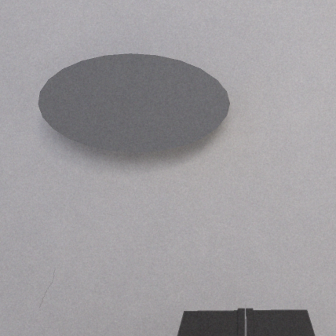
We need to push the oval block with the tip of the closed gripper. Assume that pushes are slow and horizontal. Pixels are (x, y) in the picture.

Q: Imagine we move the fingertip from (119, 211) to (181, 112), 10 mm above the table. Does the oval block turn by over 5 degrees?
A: Yes
